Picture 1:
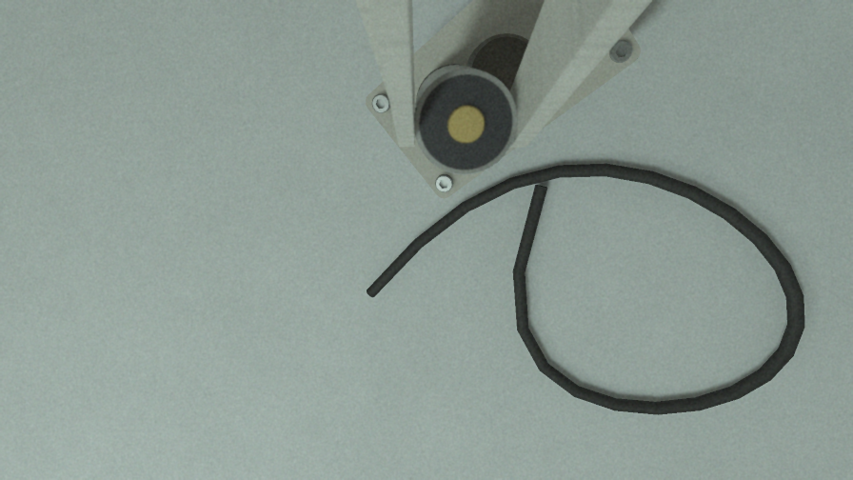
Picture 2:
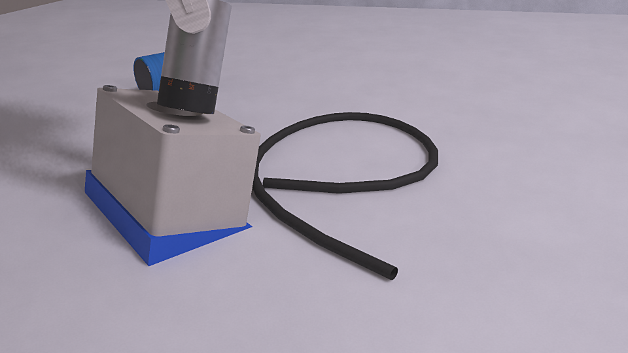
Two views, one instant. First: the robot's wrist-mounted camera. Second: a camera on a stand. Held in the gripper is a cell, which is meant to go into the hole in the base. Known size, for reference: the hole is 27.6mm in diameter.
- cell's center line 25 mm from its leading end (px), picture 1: (458, 112)
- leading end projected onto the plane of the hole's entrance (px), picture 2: (184, 118)
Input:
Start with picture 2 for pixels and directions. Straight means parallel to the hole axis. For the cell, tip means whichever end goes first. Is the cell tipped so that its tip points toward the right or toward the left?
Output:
Its tip points toward the left.
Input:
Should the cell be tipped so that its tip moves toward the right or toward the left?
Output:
Its tip should move toward the right.
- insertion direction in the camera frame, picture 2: [-0.18, 0.94, 0.29]
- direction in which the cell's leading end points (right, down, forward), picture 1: [-0.01, -0.38, 0.93]
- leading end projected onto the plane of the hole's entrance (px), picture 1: (454, 102)
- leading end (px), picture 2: (185, 109)
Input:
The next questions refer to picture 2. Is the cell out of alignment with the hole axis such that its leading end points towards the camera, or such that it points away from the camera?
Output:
towards
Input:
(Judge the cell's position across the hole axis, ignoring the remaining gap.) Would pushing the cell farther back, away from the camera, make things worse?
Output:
No
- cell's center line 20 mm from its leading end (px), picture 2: (192, 66)
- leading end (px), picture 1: (452, 103)
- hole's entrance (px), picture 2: (175, 108)
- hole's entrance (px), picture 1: (504, 76)
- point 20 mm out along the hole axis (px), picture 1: (503, 80)
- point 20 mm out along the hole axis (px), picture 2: (179, 67)
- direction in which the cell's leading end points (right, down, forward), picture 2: [-0.18, 0.98, 0.12]
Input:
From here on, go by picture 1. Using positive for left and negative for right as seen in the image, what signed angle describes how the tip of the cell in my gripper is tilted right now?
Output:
10°
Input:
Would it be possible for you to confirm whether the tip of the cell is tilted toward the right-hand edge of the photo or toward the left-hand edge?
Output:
It is tilted toward the left-hand edge.
